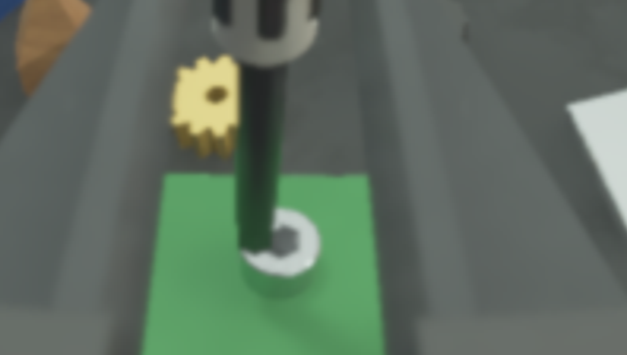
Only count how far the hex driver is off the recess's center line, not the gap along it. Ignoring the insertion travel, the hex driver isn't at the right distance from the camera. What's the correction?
Move it farther from the camera.

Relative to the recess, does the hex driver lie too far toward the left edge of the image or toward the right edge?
It lies too far toward the left edge.

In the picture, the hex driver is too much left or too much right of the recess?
Too much left

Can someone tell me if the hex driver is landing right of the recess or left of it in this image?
It's landing left of it.

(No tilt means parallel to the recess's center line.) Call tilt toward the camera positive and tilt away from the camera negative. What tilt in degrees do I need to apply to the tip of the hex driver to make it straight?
+5°

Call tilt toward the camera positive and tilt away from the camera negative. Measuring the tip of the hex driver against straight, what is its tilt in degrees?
-5°
